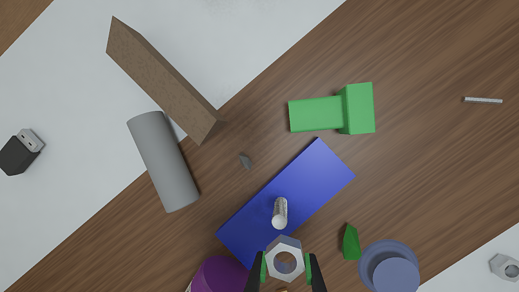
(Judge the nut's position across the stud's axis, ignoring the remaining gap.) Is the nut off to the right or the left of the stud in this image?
The right
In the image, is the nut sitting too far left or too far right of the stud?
Right
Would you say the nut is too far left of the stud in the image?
No
